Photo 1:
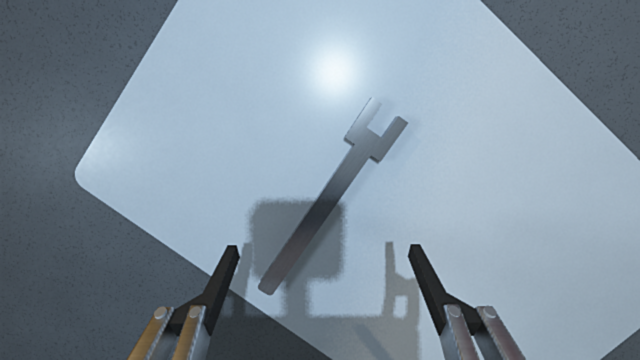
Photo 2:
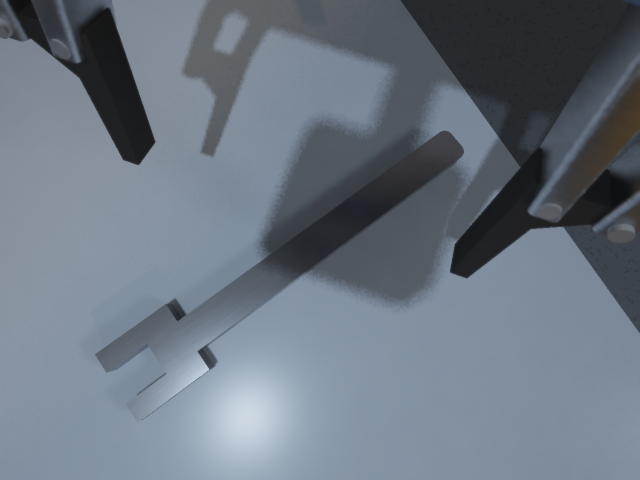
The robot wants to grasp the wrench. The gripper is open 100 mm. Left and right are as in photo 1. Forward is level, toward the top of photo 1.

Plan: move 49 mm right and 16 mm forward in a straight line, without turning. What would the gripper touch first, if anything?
Nothing
